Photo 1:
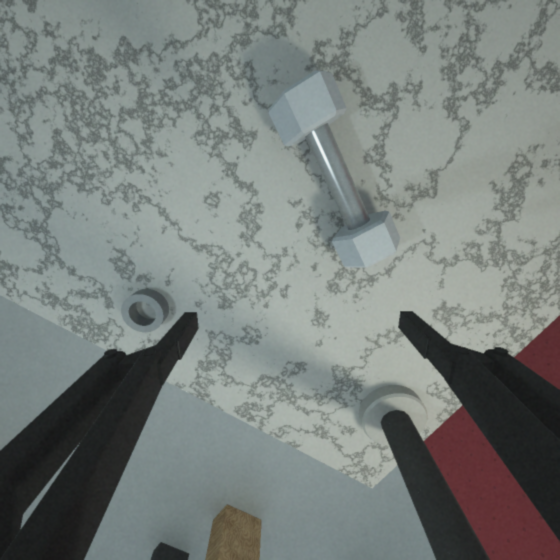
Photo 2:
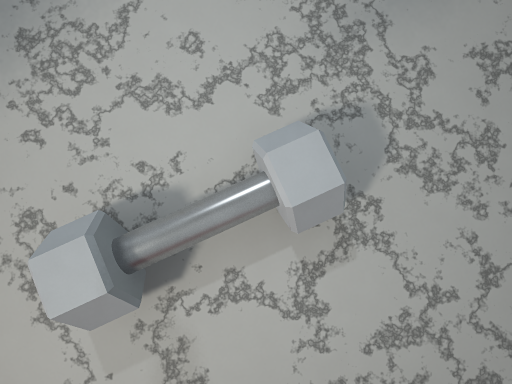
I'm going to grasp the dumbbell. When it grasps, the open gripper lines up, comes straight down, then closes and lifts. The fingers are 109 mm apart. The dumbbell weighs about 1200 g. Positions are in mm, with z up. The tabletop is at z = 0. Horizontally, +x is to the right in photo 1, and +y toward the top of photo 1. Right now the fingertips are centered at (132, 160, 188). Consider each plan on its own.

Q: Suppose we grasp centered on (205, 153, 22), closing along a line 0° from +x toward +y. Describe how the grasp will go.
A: It slips out as the fingers close.

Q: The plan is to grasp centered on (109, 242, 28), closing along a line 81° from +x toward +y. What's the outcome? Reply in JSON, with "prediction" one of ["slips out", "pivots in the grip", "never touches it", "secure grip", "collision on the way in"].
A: {"prediction": "collision on the way in"}

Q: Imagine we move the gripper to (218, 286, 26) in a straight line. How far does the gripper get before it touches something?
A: About 190 mm

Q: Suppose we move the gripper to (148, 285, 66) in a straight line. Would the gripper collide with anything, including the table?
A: No
